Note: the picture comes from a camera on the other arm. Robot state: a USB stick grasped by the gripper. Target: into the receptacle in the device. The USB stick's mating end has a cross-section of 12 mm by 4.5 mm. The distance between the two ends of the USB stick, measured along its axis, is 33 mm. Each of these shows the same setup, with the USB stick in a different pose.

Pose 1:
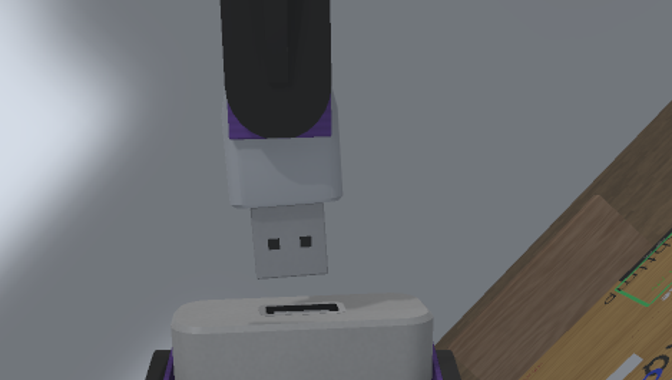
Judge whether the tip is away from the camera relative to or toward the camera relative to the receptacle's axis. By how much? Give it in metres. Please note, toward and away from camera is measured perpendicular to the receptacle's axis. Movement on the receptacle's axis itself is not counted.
0.002 m toward

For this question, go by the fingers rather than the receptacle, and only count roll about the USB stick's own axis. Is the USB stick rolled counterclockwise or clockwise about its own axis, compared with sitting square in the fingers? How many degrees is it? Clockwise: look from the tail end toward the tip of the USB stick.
1° counterclockwise

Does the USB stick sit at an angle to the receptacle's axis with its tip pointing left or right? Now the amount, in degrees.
3° right

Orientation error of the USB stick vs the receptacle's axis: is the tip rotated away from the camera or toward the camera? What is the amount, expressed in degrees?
2° toward
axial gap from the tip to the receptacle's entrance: 0.007 m

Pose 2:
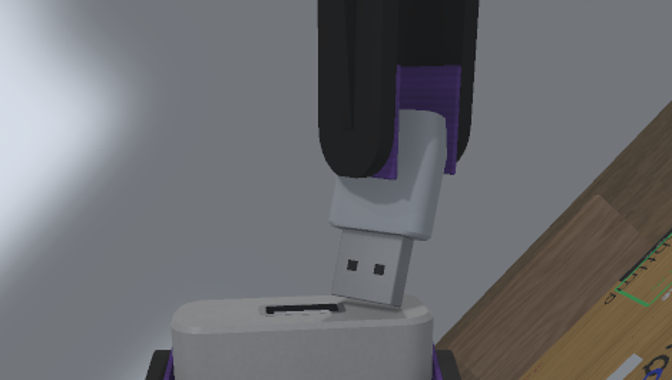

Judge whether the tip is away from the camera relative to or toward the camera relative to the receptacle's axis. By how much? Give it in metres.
0.001 m away

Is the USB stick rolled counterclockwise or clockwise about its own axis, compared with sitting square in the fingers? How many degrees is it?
22° counterclockwise

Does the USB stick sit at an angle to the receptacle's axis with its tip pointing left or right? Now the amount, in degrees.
11° left

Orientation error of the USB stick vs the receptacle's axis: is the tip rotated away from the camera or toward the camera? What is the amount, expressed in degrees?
14° toward
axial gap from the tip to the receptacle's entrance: 0.001 m

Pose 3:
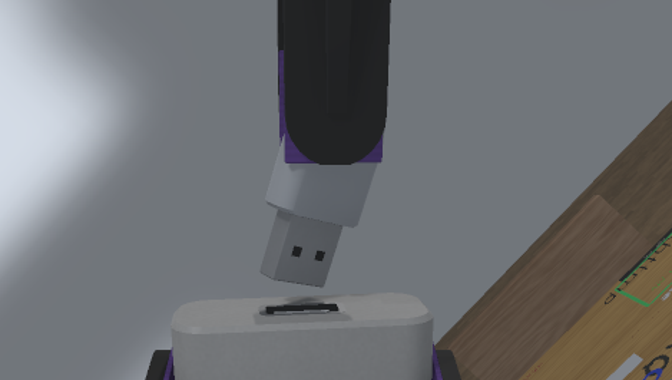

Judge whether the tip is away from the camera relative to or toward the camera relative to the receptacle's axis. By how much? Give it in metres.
0.006 m away

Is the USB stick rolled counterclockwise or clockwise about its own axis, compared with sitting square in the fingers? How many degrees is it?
31° counterclockwise

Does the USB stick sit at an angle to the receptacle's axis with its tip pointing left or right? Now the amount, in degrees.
18° left

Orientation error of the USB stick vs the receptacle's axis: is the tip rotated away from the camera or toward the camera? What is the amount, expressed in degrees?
3° toward
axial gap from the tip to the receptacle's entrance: 0.004 m

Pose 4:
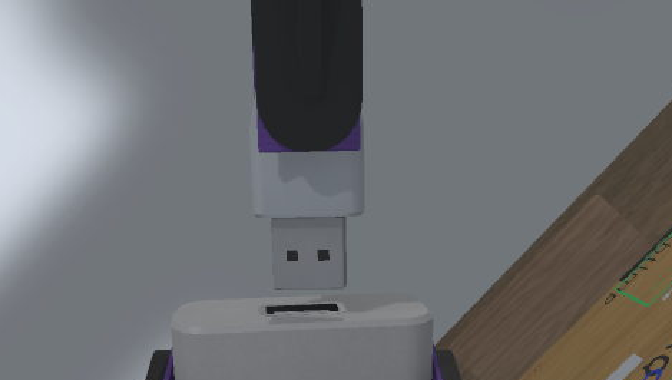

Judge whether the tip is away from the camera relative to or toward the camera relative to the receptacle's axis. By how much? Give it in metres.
0.002 m toward

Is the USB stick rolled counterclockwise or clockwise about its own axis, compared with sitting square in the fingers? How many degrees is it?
14° clockwise

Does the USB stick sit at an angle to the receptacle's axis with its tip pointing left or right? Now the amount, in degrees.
0°

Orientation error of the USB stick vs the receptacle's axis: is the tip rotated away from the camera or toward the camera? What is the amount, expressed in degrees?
6° toward
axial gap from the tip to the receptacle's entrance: 0.004 m

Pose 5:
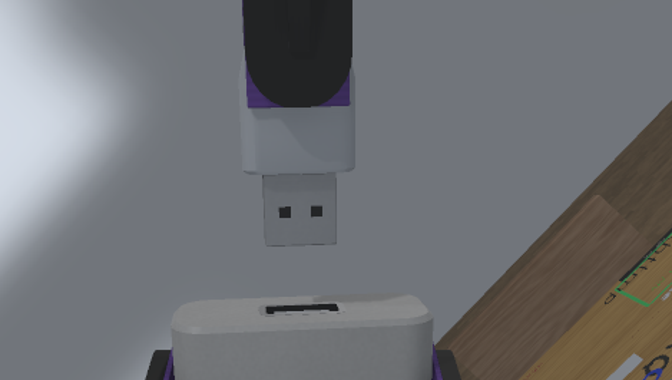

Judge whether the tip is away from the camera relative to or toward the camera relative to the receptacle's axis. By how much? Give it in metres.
0.000 m

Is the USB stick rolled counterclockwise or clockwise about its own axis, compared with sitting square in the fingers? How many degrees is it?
0°

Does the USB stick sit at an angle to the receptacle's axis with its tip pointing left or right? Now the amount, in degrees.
0°

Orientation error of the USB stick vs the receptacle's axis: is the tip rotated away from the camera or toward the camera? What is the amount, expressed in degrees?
0°
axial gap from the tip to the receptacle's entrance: 0.012 m
